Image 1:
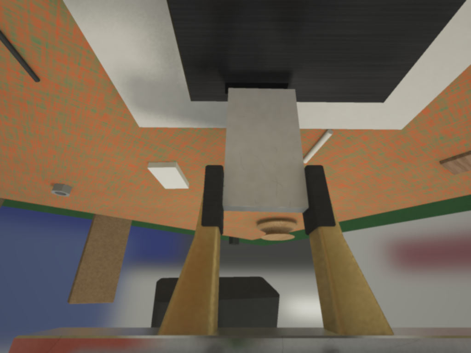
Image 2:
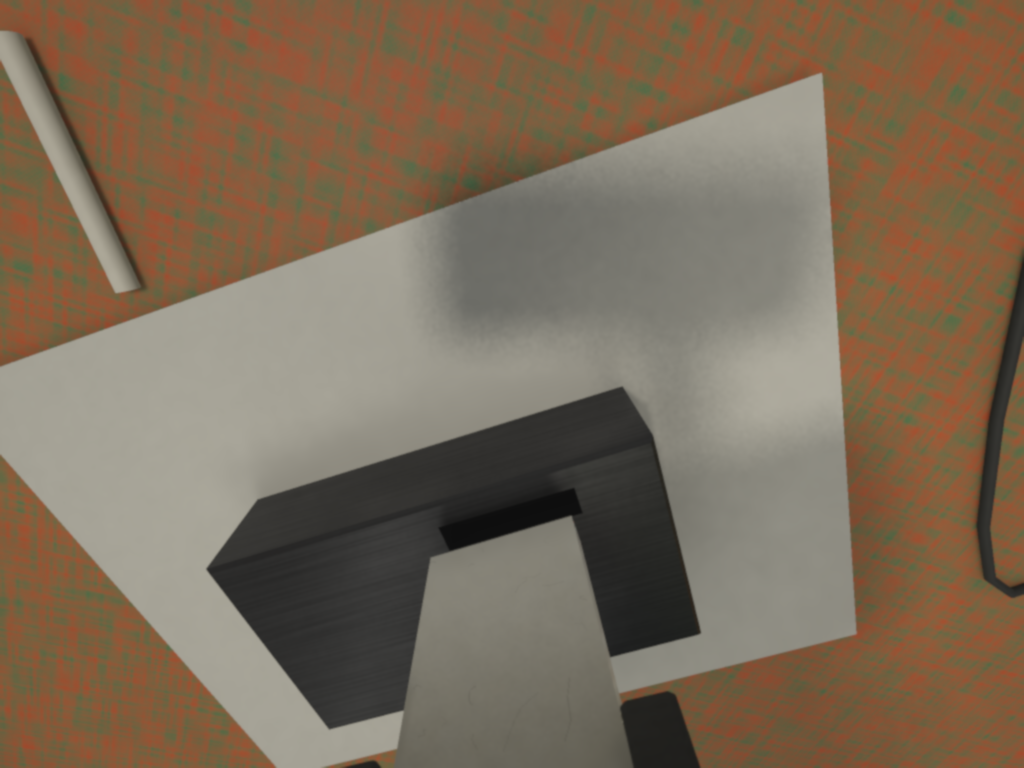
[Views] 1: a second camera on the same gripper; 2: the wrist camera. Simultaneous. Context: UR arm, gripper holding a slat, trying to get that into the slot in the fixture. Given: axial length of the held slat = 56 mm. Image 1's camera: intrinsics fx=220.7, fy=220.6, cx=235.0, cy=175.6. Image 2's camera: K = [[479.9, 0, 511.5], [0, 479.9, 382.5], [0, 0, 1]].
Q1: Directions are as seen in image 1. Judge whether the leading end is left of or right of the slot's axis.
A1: right
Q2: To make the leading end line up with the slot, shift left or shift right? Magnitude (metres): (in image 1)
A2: left, 0.0022 m
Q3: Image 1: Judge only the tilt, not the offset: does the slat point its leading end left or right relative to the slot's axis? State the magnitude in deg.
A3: right, 1 deg
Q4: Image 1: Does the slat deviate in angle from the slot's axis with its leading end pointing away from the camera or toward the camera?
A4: toward
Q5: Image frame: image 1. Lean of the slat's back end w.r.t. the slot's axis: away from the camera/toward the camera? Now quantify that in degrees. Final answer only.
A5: away, 2 deg
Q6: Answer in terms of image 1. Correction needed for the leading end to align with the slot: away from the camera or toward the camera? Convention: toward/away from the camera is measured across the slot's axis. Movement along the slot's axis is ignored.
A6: away
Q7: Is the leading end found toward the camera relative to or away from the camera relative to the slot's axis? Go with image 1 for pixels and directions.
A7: toward
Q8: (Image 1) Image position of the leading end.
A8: (260, 93)
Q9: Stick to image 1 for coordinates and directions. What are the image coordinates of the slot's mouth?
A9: (256, 88)
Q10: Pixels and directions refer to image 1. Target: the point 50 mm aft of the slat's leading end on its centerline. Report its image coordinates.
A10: (263, 194)
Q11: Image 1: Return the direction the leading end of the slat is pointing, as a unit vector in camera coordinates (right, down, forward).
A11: [0.03, -0.91, 0.41]
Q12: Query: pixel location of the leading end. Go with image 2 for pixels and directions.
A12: (505, 548)
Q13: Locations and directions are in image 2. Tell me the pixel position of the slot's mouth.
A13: (510, 520)
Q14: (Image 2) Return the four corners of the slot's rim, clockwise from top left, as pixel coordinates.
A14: (437, 527), (574, 487), (583, 513), (449, 551)
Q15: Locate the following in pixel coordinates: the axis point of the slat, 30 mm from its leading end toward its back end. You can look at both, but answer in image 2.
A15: (510, 687)
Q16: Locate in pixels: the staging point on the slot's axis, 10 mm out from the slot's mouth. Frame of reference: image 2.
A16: (512, 553)
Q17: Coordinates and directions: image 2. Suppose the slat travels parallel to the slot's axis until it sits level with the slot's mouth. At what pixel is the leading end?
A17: (504, 530)
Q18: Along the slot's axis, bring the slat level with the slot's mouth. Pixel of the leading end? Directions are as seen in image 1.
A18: (260, 85)
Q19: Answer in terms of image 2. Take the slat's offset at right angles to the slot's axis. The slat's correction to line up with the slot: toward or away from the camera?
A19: Toward
